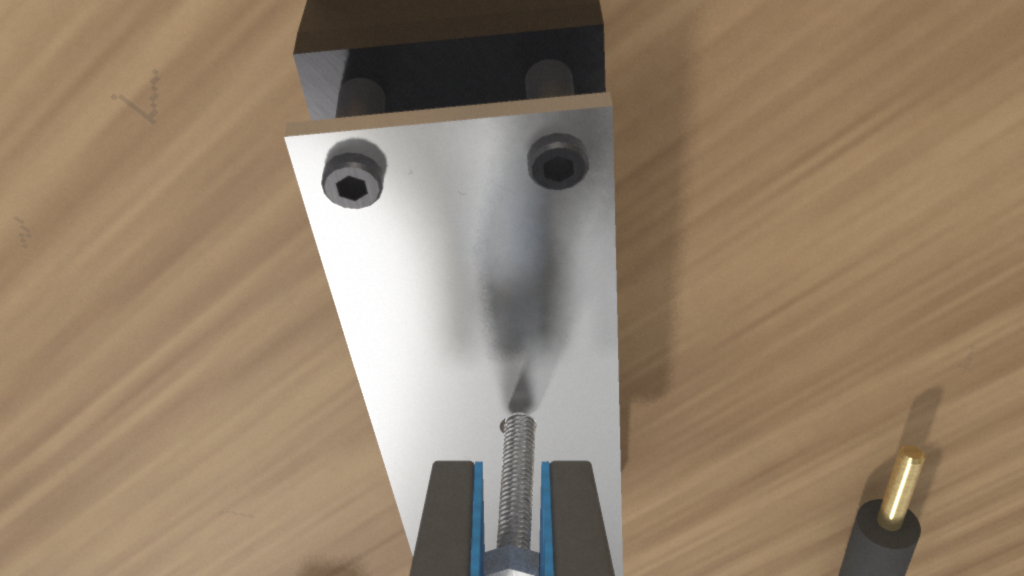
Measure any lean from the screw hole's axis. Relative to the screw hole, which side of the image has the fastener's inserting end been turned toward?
Right
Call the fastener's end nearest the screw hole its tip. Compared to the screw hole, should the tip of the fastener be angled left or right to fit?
Left.
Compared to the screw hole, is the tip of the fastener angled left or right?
Right.
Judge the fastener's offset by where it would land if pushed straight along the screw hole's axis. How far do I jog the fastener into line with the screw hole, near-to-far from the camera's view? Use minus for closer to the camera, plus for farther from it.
+2.6 mm
